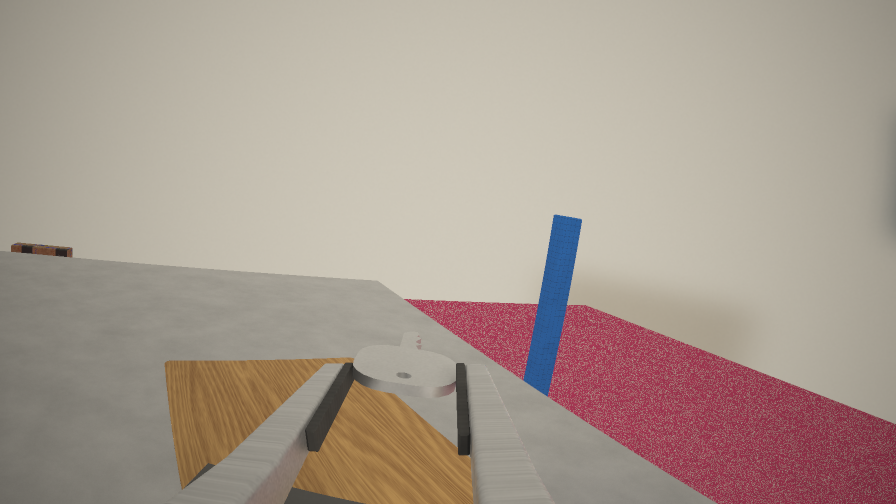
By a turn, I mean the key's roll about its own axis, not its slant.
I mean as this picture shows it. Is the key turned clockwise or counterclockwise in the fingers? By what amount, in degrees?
9 degrees clockwise
